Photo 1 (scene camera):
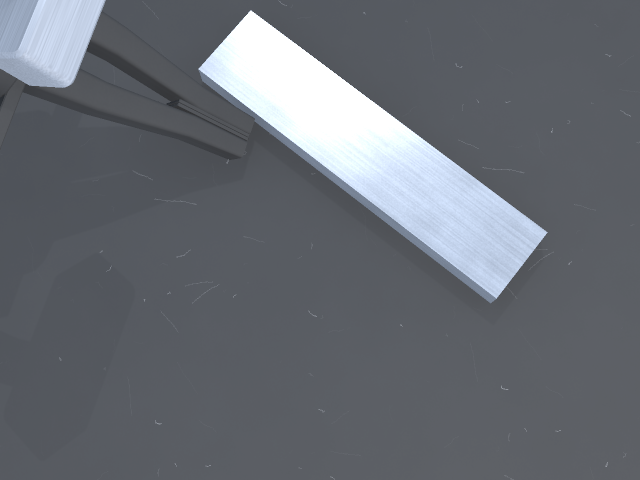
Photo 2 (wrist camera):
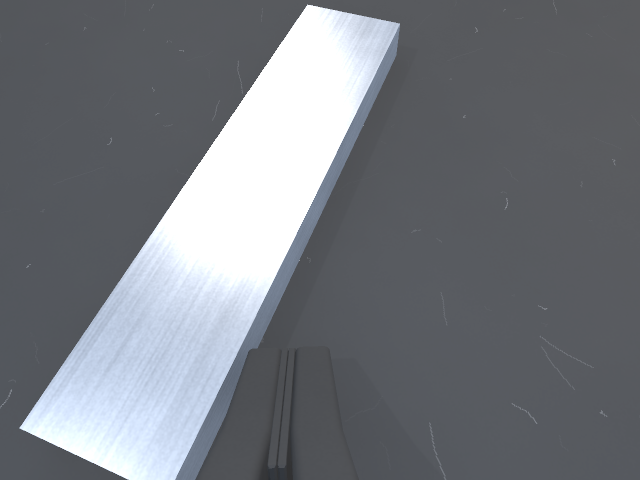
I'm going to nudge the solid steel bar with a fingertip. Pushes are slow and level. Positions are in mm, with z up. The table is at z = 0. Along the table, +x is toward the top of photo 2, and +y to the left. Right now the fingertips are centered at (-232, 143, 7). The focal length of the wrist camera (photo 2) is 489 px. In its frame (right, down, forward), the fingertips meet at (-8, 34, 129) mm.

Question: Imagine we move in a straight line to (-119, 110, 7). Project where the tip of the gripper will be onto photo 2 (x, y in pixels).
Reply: (383, 81)

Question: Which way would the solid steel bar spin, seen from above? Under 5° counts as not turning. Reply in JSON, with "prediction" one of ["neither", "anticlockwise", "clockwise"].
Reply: {"prediction": "neither"}
